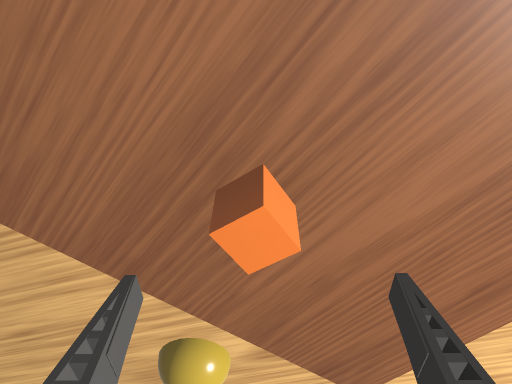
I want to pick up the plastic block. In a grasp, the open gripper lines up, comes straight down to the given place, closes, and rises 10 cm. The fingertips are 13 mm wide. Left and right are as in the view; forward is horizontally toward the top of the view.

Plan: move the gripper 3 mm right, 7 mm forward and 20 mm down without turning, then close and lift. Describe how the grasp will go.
It's held firmly, and lifts cleanly.
